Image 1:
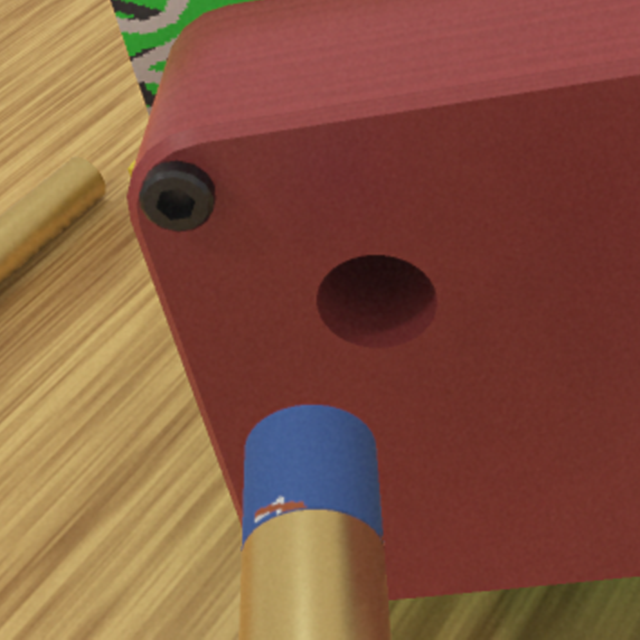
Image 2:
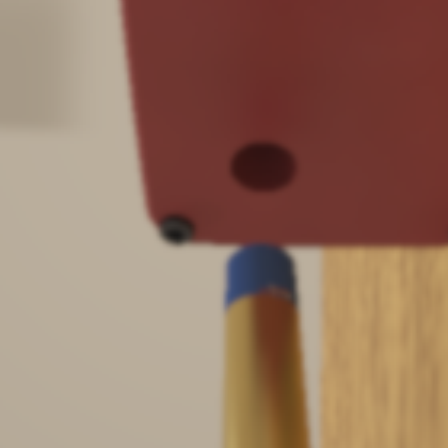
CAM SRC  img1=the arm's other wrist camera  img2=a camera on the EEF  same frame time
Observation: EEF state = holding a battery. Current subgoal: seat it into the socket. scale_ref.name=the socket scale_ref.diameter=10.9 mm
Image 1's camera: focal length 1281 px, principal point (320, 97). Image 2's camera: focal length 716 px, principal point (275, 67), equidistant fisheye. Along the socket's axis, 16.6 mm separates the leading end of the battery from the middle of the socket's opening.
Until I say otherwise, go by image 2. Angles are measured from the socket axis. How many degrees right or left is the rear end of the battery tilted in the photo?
3° right.
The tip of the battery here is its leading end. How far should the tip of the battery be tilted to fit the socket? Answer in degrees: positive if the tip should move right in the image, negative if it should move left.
+3°
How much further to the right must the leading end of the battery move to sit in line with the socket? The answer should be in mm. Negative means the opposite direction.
0
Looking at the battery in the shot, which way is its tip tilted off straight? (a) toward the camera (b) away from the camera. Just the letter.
b
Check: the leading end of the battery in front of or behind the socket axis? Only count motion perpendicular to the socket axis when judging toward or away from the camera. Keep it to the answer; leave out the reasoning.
behind
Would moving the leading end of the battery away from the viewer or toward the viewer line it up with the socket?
toward
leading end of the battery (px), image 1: (310, 447)
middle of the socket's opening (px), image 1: (376, 302)
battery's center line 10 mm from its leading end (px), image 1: (313, 553)
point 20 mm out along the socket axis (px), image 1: (372, 473)
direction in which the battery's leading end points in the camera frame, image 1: [-0.02, -0.55, 0.84]
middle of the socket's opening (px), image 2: (263, 168)
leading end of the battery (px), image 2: (260, 266)
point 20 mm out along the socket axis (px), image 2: (259, 261)
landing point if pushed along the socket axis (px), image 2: (263, 191)
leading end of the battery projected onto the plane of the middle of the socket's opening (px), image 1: (321, 310)
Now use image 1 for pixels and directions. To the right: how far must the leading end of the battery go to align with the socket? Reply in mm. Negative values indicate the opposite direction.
5
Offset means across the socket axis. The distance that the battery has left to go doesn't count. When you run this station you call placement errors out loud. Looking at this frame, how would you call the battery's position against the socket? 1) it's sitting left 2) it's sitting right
1
